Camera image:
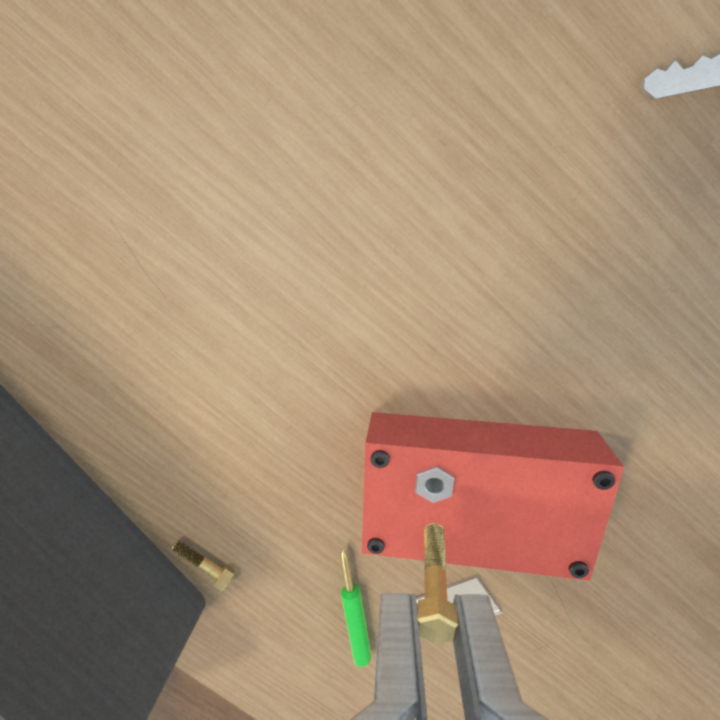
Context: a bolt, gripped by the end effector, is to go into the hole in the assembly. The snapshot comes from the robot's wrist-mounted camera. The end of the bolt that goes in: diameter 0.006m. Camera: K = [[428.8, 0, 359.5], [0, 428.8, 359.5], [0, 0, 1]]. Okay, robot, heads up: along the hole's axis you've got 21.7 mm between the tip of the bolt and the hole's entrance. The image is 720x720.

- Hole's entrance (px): (434, 486)
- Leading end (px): (434, 530)
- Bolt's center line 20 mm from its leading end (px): (435, 587)
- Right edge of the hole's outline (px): (444, 486)
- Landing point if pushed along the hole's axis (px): (432, 485)
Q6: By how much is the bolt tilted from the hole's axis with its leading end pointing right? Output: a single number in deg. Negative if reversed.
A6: 0.9
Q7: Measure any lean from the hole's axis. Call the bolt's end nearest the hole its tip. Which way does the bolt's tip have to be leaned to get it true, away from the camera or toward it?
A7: Away
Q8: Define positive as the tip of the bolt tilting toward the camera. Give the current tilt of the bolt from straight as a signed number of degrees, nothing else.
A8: 2.1
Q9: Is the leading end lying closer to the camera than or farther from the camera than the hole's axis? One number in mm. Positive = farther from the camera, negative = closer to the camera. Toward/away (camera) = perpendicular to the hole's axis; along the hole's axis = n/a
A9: 0
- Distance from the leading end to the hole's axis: 1 mm
